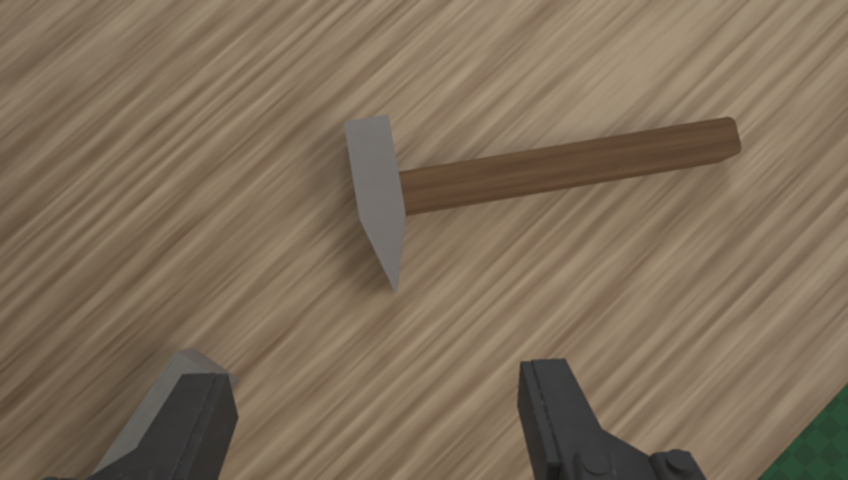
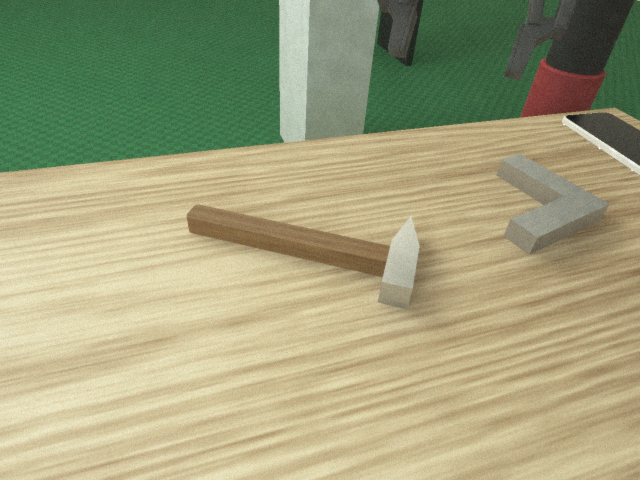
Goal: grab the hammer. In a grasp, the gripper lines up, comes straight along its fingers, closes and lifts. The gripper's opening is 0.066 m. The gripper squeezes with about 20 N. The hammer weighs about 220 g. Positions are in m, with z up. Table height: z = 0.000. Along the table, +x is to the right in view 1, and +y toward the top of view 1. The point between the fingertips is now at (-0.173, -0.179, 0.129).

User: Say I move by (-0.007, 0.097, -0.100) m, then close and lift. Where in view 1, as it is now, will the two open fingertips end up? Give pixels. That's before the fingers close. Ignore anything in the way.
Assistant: (299, 123) and (454, 118)

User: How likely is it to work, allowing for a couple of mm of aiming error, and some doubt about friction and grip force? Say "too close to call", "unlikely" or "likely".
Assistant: unlikely
